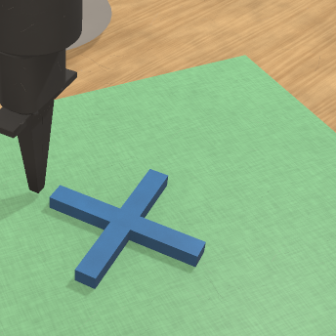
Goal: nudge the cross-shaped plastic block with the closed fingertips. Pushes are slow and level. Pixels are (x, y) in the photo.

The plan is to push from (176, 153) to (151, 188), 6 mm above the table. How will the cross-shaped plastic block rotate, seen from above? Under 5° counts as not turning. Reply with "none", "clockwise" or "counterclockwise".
none
